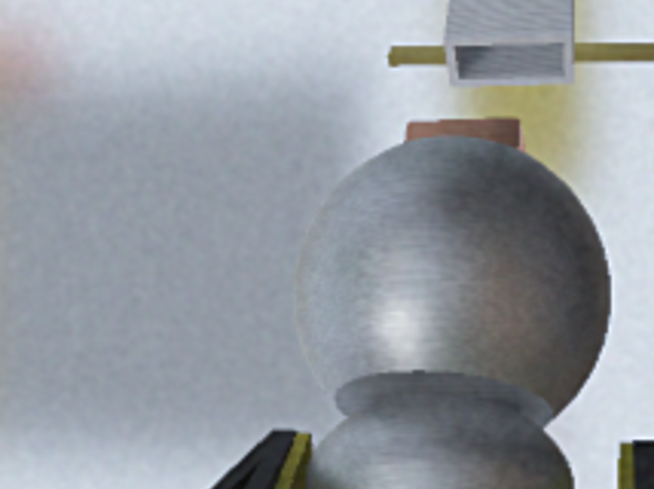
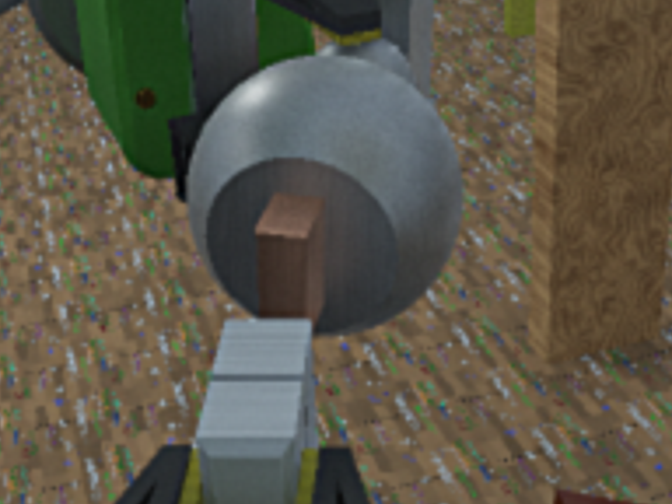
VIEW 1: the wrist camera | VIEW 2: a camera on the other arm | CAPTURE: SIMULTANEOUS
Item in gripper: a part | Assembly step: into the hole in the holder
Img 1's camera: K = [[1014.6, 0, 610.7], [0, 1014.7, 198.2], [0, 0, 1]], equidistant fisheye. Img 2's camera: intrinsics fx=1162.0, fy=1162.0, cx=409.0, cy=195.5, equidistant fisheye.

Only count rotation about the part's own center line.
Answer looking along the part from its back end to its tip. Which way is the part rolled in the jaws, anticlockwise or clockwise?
Anticlockwise
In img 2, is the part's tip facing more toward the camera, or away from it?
Toward
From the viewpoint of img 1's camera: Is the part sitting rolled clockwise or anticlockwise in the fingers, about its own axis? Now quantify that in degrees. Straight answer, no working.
3° anticlockwise
